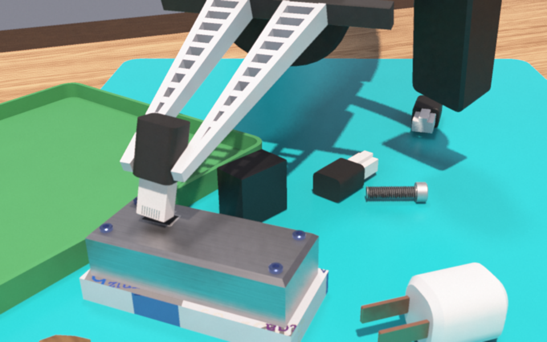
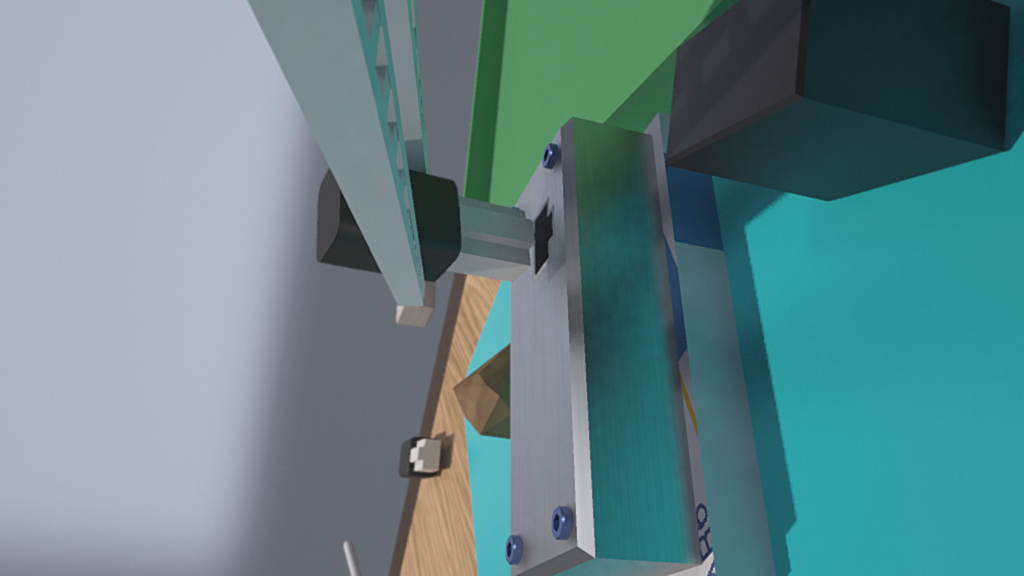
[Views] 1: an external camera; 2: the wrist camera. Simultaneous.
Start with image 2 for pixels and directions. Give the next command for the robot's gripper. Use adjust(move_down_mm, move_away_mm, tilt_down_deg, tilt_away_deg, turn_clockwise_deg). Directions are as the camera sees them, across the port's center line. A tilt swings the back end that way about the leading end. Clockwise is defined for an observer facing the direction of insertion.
adjust(-2.1, -2.7, 1, 12, 0)
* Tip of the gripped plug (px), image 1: (155, 215)
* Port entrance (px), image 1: (160, 217)
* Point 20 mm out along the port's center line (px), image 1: (155, 169)
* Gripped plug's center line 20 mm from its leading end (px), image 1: (160, 163)
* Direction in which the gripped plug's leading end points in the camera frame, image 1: [-0.15, 0.93, 0.33]
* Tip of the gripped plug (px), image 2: (519, 246)
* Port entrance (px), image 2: (541, 239)
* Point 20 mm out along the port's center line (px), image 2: (434, 219)
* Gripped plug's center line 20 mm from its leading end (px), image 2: (419, 226)
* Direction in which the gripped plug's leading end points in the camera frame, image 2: [0.87, 0.15, 0.47]
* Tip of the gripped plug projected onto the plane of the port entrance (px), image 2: (535, 249)
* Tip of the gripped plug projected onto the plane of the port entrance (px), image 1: (155, 222)
